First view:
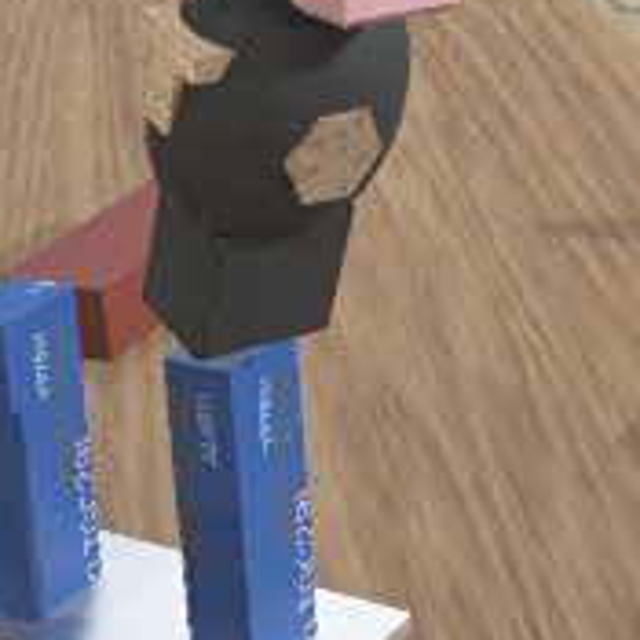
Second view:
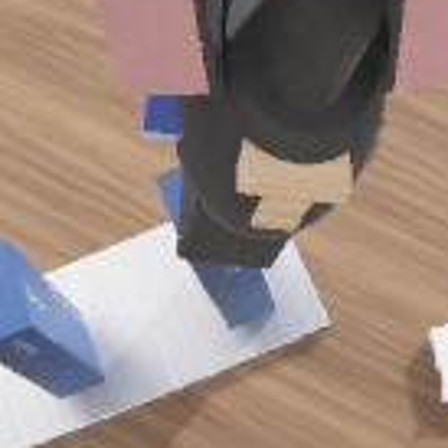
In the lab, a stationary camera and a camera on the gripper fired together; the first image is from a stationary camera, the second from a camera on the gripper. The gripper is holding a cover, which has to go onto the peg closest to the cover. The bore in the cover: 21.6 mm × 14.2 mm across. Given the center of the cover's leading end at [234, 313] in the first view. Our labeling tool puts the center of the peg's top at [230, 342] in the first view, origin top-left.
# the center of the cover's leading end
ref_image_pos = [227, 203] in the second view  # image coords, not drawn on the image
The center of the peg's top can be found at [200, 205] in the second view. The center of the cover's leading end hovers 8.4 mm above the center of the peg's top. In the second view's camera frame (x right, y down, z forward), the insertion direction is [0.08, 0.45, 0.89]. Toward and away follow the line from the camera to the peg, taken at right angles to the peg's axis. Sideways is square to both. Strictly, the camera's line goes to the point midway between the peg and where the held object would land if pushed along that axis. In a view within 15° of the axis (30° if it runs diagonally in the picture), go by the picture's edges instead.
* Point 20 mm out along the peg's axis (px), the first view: [221, 233]
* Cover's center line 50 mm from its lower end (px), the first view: [285, 54]
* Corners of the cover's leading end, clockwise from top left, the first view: [137, 296], [269, 265], [331, 329], [197, 364]
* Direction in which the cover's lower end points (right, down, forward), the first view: [-0.14, 0.86, 0.50]
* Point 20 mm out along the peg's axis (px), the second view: [182, 168]
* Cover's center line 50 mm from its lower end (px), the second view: [286, 77]
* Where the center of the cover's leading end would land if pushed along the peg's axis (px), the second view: [232, 217]
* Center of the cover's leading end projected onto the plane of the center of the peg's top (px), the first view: [238, 359]
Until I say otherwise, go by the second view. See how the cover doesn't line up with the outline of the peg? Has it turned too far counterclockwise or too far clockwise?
clockwise
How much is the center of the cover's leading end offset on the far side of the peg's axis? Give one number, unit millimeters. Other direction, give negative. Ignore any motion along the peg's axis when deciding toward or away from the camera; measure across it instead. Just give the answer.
-6
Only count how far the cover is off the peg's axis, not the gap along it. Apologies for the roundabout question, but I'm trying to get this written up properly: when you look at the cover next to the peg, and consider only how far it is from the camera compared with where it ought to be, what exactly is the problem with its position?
It's too close to the camera
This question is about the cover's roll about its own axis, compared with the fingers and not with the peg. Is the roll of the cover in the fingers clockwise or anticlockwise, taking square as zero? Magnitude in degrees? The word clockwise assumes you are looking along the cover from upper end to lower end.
Clockwise, 2°
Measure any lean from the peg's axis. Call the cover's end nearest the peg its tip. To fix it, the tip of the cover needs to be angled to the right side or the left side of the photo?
It needs to be angled to the right side.
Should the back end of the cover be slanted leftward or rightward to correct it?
It should be slanted leftward.
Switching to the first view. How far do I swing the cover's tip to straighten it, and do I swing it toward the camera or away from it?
15°, toward the camera
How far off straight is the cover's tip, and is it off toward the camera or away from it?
15°, away from the camera
